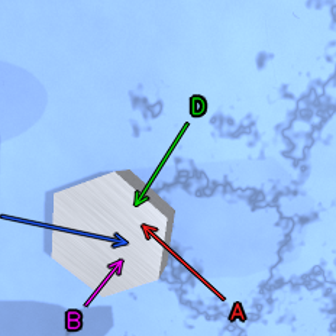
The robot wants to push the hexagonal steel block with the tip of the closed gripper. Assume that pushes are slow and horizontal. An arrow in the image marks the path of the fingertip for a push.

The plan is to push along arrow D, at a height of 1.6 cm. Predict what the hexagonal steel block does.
It slides along with almost no turn.
